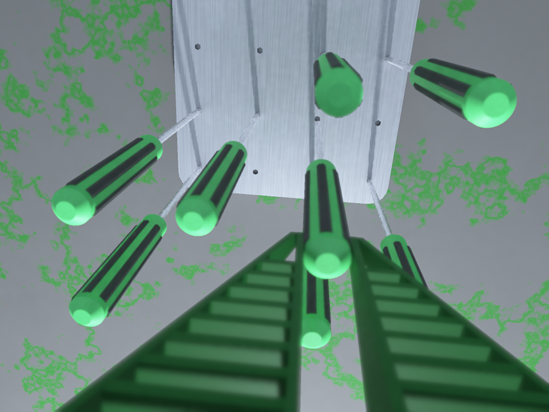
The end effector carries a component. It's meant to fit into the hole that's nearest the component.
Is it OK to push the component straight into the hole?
Yes. It's lined up and straight, so slide it straight in.
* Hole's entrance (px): [317, 118]
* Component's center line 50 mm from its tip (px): [319, 147]
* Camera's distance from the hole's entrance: 24.7 cm
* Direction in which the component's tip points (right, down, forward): [0.08, -0.39, 0.92]
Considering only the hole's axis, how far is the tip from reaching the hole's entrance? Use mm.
Can't tell exactly when looking along the axis: about 0 to 16 mm. A look from the side would help.
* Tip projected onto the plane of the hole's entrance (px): [317, 119]
